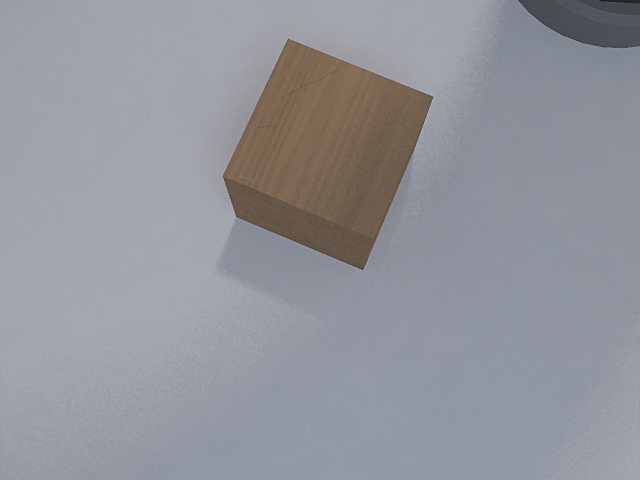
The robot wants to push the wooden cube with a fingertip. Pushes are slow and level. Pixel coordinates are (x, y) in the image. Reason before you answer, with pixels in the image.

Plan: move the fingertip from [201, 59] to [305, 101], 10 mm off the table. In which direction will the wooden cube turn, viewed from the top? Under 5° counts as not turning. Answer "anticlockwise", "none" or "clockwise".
Center of mass: [327, 161]
Looking along the push, its line passes 22 mm left of the center of mass.
Pushing on the left turns it clockwise.
Answer: clockwise
